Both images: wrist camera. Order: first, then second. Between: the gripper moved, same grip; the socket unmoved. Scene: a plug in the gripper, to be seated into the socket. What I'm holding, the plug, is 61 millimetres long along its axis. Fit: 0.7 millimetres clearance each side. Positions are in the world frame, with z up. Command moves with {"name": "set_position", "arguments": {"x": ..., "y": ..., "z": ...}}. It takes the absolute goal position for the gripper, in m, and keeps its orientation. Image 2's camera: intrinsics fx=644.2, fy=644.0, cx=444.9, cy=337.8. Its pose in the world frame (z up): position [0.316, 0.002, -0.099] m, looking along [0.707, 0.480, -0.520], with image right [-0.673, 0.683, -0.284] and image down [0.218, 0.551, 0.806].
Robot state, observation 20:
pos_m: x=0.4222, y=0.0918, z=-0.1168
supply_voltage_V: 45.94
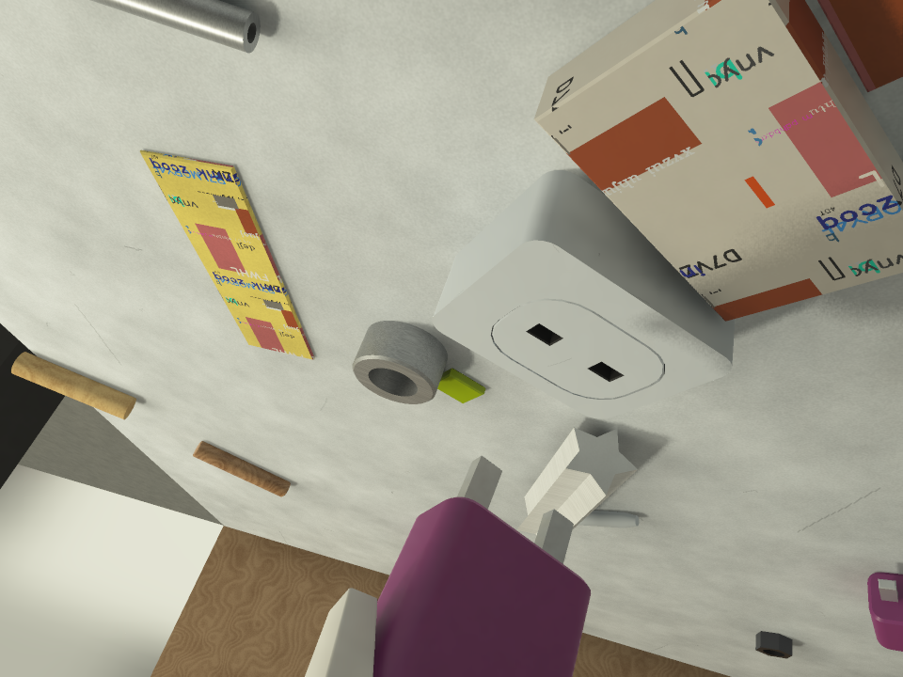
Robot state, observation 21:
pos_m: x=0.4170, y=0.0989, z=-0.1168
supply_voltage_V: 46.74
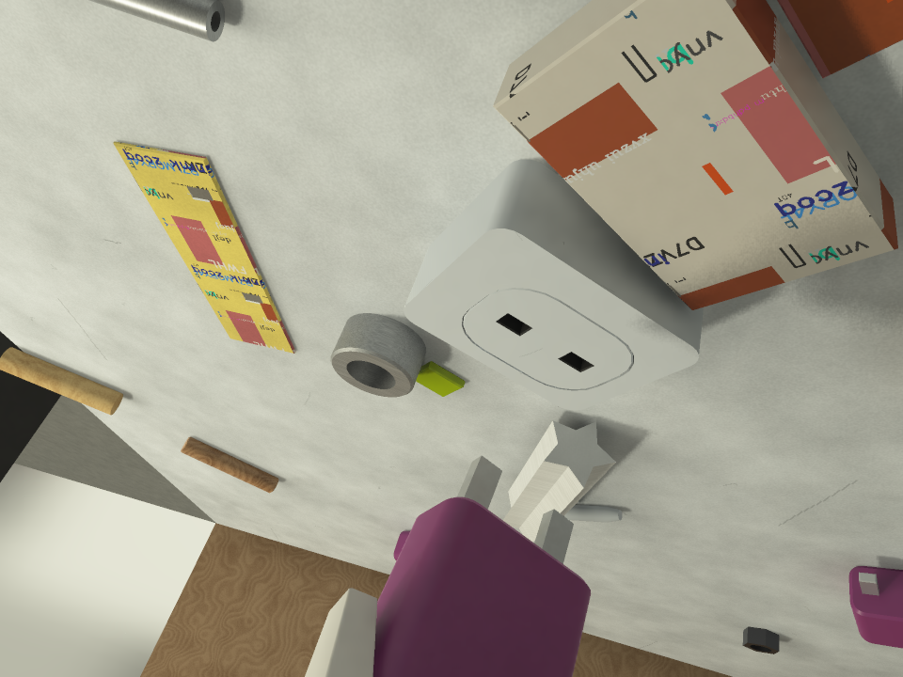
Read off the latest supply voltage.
46.74 V
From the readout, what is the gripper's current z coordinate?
-0.1168
